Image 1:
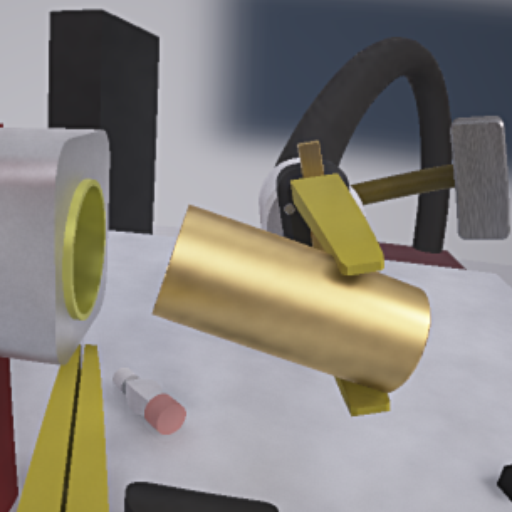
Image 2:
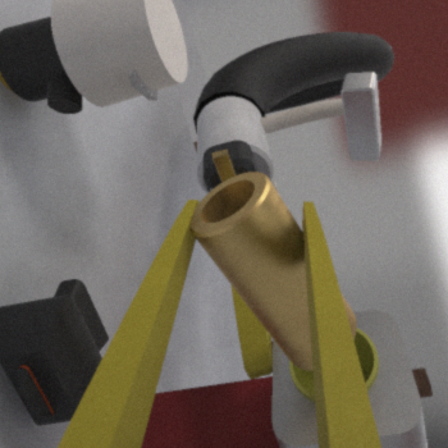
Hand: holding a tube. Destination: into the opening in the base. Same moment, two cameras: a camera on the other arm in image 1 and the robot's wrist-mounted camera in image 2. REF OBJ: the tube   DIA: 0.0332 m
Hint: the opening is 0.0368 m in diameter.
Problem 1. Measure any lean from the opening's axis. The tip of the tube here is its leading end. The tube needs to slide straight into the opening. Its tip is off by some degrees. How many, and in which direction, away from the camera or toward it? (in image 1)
6 degrees, toward the camera.
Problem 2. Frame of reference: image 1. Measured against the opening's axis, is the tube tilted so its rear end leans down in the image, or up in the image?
Down
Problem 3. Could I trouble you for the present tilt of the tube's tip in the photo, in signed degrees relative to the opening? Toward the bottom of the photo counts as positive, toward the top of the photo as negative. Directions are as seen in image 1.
-14°
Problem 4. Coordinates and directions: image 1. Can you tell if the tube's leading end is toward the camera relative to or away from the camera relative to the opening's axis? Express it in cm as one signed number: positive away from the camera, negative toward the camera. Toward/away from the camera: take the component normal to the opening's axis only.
0.5
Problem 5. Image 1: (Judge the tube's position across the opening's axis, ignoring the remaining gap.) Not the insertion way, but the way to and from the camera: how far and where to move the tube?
5 mm closer to the camera
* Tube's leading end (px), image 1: (170, 259)
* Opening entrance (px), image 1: (90, 250)
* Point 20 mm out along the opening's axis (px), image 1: (160, 256)
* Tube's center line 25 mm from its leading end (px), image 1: (252, 287)
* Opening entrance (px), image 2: (332, 359)
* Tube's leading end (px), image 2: (319, 332)
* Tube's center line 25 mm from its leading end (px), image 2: (292, 293)
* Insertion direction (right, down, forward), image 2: [0.23, 0.88, 0.41]
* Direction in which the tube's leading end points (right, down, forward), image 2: [0.48, 0.79, 0.38]
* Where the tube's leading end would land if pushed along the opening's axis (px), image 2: (329, 368)
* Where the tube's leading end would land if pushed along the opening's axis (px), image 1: (93, 252)
